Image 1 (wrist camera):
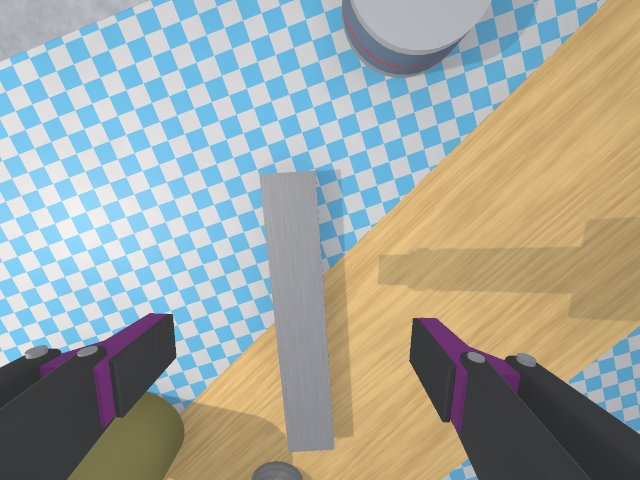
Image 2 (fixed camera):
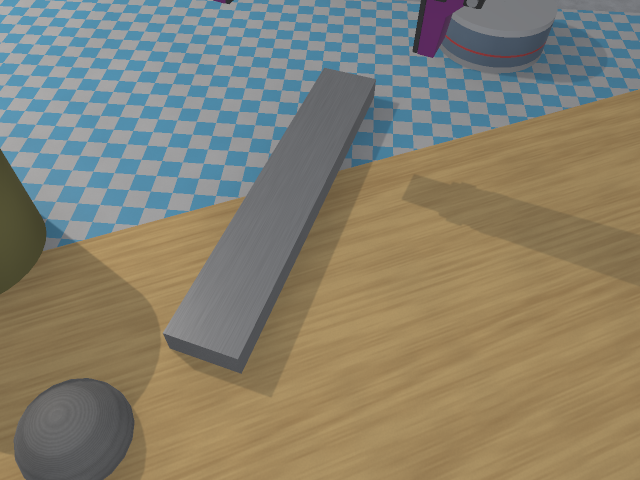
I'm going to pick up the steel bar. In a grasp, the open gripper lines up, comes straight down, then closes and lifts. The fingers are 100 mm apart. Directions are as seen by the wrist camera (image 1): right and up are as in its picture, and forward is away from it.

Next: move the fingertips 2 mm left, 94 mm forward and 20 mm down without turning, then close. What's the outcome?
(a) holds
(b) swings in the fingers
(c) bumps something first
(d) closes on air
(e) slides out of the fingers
a

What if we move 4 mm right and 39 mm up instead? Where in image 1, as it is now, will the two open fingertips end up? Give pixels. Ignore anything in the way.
[183, 242] and [418, 247]

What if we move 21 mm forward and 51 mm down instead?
[198, 422] and [396, 425]

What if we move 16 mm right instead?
[214, 335] and [449, 339]

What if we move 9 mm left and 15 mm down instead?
[154, 370] and [389, 373]
